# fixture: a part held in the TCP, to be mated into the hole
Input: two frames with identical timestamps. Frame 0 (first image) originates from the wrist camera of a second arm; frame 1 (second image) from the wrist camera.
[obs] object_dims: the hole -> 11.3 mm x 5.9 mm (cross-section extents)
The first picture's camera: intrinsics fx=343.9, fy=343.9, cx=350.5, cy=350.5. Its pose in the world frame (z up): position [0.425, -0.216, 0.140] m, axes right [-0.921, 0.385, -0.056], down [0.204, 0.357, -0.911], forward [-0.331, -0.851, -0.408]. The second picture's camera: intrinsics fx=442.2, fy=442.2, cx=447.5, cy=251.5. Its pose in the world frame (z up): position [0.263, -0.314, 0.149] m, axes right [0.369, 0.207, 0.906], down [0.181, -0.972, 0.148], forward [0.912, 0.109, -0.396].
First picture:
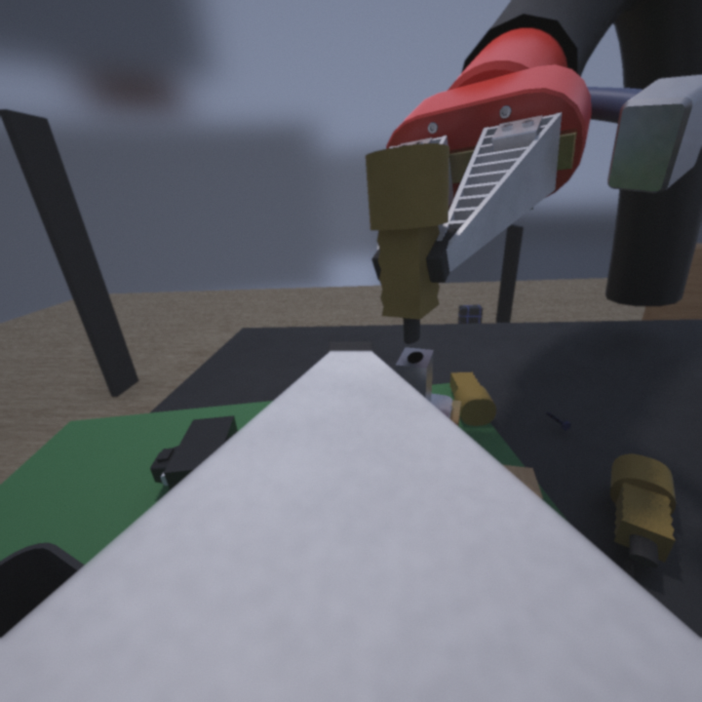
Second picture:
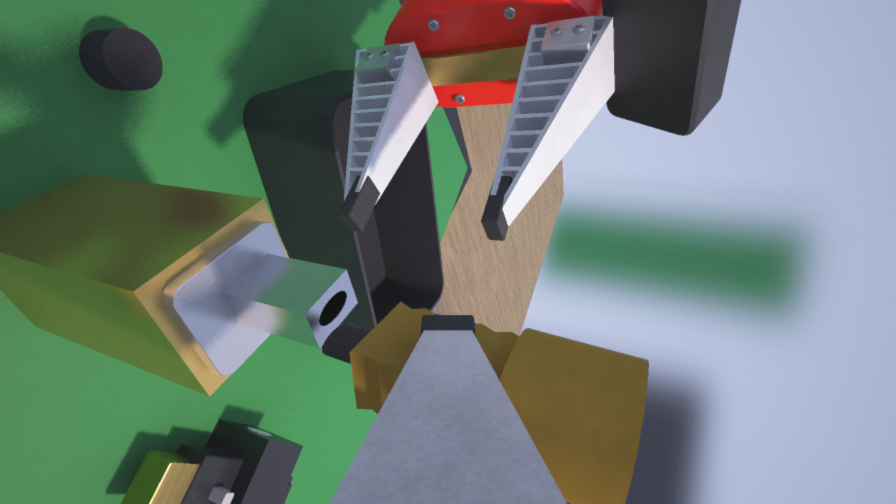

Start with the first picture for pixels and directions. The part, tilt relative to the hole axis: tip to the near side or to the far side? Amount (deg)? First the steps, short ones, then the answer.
If it were straight, the part would be seen about 68° from end-on
It's seen about 69° from end-on
Its tail end leans 69 - 68 = 1° to the far side, so its tip points to the near side
Final answer: near side, 1°
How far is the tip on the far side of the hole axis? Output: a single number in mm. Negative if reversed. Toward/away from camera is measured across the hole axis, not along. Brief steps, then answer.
The first picture: tip at (412, 339), hole at (415, 357)
The second picture: tip at (335, 338), hole at (333, 308)
Let g be the gap along the axis, d the offset away from the first picture's camera, and s the offset to the right in the first picture
s ≈ -1.4 mm
In the first picture it looks 7.2 mm out along the axis: 0.9 g + 0.43 d = 7.2
In the second picture it looks 6.9 mm across the axis (down is positive): 0.88 d - 0.47 s = 6.9
Solving: g = 4.6 mm, d = 7.1 mm
Final answer: 7.1
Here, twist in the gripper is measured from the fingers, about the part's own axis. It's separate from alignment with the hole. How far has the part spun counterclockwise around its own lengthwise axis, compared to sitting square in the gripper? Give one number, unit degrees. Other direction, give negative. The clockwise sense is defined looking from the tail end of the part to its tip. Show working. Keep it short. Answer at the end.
Across its tip, its midline runs from (406, 338) to (418, 340)
Square in the fingers, that would run from (406, 338) to (418, 340)
So it's rolled about 0°
Final answer: 0
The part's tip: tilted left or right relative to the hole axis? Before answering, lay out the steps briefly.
Tip at (412, 339)
50 mm back along its center line: (408, 208)
If it were straight, that would be at (414, 208)
The difference has a component of 6.2 px left
At about 2.87 px/mm, that's 6.2 / 2.87 = 2.2 mm
Its tail end leans asin(2.2 / 50) = 3° that way, so its tip points right
Final answer: right
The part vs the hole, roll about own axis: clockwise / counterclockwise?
clockwise
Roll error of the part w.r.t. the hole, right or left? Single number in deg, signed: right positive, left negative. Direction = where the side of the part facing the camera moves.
-11
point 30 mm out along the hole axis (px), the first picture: (417, 282)
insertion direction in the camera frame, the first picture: [0.06, 0.91, 0.41]
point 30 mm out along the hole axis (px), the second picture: (439, 334)
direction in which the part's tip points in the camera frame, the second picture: [-0.91, -0.19, 0.38]
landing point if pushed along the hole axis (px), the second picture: (320, 334)
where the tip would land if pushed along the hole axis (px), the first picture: (412, 349)
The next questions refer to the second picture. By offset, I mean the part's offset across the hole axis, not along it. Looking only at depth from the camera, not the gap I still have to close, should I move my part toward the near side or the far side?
Toward the far side.
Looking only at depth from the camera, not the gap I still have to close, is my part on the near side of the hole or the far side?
It's on the near side.
